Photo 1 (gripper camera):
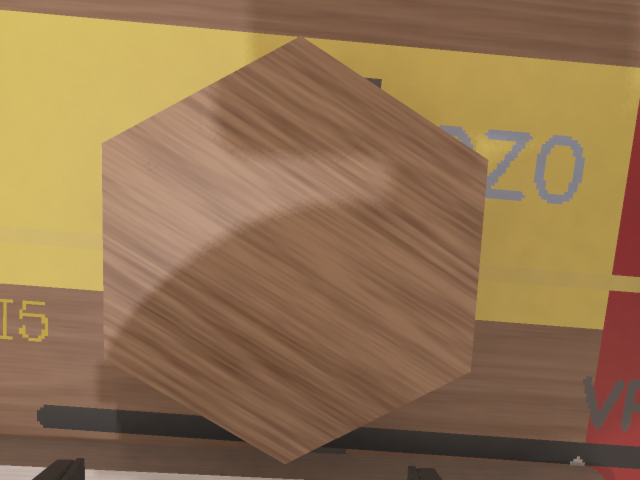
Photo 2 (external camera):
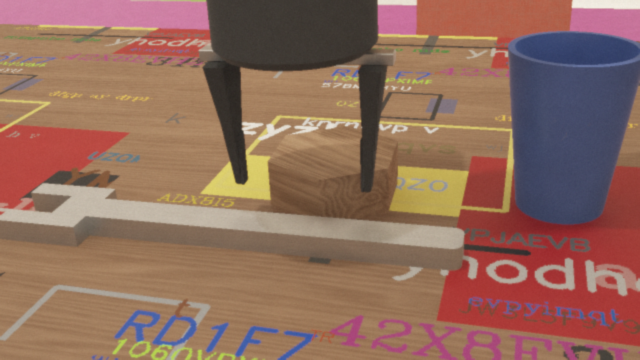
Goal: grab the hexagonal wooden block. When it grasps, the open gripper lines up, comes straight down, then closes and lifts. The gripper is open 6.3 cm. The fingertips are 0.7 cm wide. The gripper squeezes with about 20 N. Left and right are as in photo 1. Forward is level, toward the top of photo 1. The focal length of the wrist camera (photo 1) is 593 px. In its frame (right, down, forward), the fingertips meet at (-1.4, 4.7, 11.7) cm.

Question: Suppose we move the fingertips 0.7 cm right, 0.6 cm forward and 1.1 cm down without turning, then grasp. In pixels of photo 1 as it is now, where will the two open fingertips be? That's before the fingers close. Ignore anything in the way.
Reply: (138, 421) and (432, 429)

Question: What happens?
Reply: It slips out as the fingers close.

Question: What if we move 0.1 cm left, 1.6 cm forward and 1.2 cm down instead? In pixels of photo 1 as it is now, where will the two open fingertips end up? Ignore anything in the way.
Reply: (97, 372) and (394, 380)

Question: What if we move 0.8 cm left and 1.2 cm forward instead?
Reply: (42, 417) and (368, 425)
